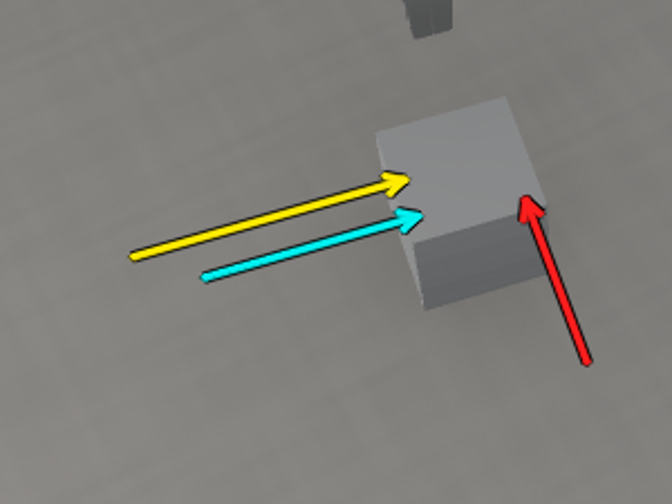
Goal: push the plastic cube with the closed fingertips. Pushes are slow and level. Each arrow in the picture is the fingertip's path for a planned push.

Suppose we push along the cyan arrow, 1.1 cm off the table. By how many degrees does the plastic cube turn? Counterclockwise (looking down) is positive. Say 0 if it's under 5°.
0
